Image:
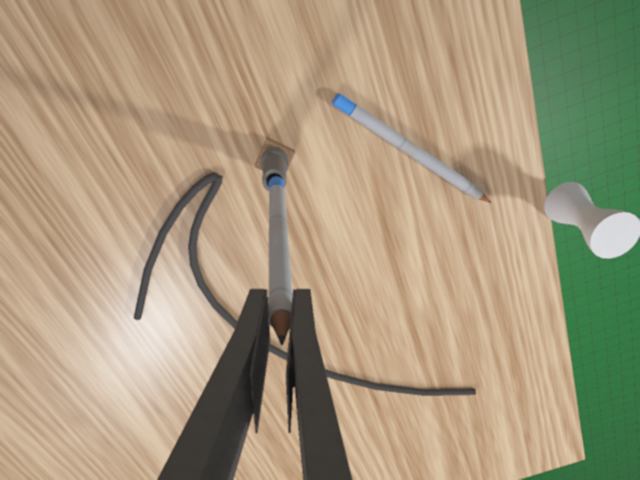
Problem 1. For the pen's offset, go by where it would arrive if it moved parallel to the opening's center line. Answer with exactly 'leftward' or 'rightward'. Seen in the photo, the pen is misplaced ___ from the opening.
rightward

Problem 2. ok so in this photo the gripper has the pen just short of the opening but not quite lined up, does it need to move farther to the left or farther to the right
farther to the left
